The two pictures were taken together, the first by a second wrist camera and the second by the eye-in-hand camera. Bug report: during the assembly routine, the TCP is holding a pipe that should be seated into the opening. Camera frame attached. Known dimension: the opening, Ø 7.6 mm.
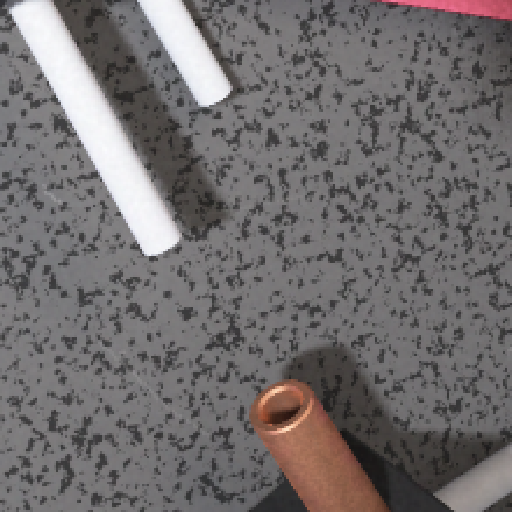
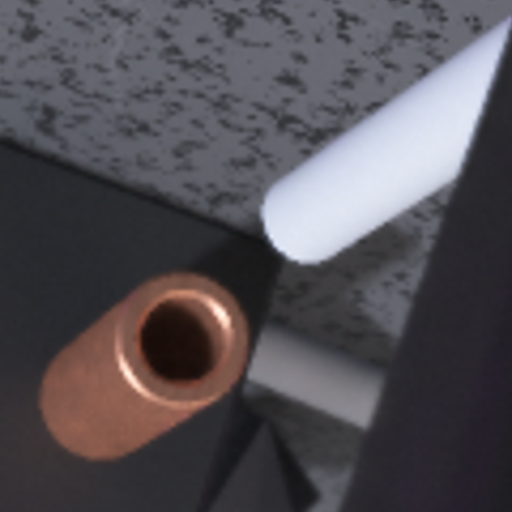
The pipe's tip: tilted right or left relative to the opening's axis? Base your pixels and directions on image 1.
left
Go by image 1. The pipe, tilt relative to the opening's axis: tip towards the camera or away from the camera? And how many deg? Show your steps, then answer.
If it were straight, the pipe would be seen about 63° from end-on
It's seen about 69° from end-on
Its tail end leans 69 - 63 = 6° away from the camera, so its tip points towards the camera
Final answer: towards, 6°
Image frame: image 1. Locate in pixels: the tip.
(162, 243)
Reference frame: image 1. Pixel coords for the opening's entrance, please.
(279, 404)
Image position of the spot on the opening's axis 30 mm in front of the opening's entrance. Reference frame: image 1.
(191, 270)
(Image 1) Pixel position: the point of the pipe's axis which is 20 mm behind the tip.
(105, 140)
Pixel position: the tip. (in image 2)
(306, 217)
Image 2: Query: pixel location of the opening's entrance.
(184, 338)
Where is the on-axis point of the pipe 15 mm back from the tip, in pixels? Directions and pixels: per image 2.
(396, 157)
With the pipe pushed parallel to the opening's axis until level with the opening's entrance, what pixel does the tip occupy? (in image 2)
(175, 316)
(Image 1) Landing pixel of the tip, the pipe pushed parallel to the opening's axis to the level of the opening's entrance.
(269, 405)
